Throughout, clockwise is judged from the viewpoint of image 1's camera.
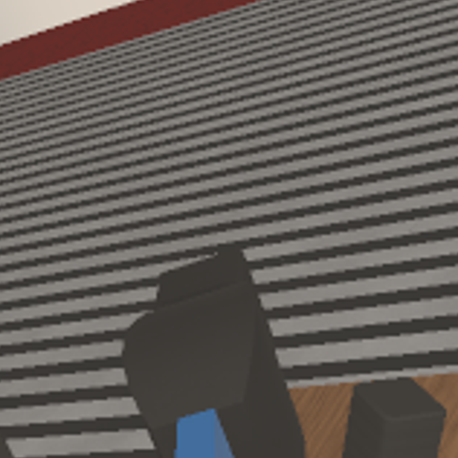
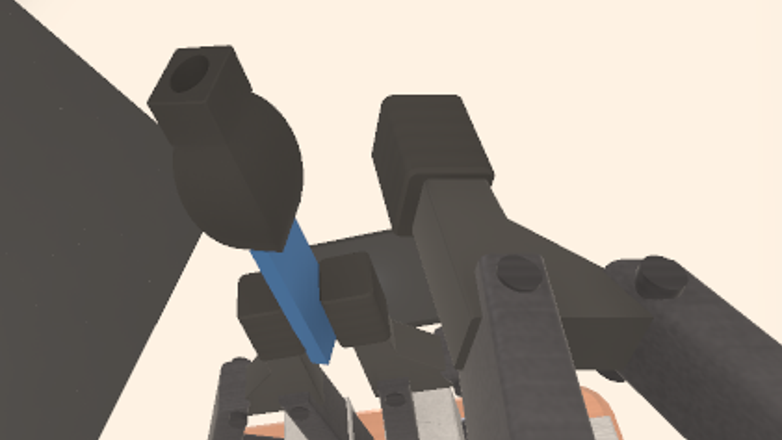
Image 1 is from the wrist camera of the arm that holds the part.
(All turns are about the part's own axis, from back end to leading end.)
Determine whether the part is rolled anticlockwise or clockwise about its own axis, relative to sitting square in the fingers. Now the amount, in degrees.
19° anticlockwise
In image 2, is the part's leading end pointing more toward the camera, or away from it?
Toward
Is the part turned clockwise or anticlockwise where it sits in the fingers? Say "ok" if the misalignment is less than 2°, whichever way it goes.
Anticlockwise
